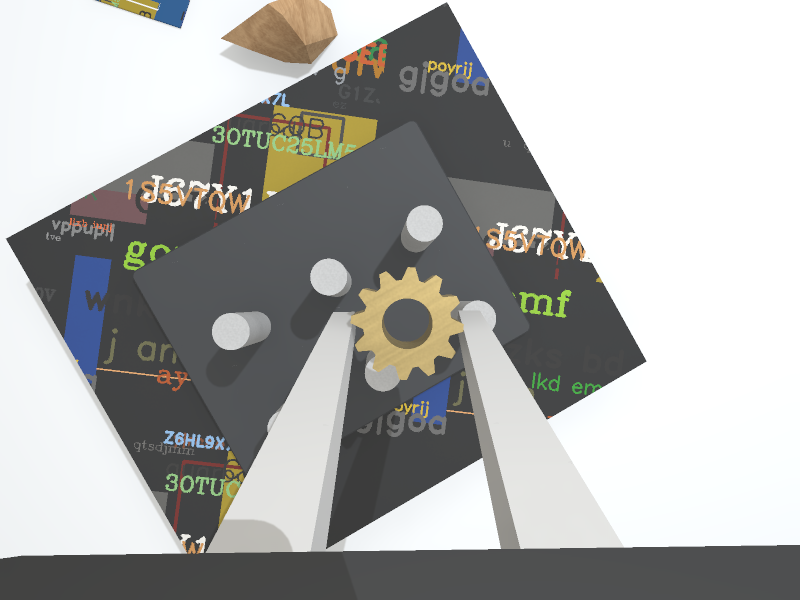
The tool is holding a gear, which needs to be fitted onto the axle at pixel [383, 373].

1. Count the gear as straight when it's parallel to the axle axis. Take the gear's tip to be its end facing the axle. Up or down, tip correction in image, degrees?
Down 2°
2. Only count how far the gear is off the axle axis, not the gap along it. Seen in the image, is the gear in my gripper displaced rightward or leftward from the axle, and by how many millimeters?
Rightward, 7.1 mm
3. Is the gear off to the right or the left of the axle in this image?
The right
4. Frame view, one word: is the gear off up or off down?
up
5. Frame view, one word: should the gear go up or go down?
down
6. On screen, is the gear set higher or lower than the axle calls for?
higher
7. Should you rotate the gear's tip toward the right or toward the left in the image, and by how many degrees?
Toward the left, 3°
